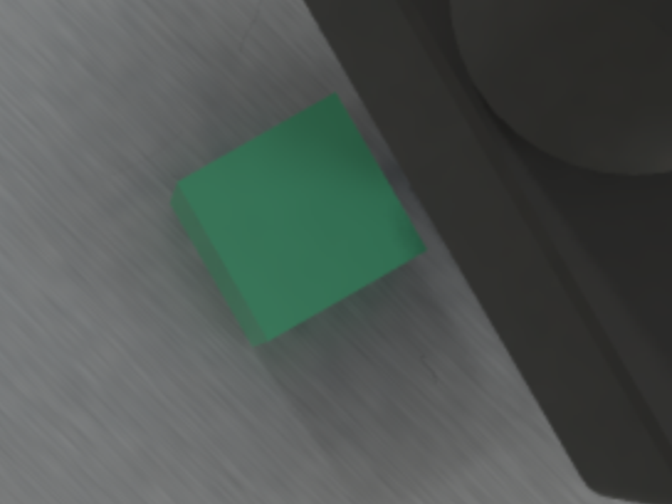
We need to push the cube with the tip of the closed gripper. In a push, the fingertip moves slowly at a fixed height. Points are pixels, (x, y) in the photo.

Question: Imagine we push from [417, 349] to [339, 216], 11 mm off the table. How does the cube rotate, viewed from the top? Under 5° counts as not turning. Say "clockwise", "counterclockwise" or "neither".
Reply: counterclockwise
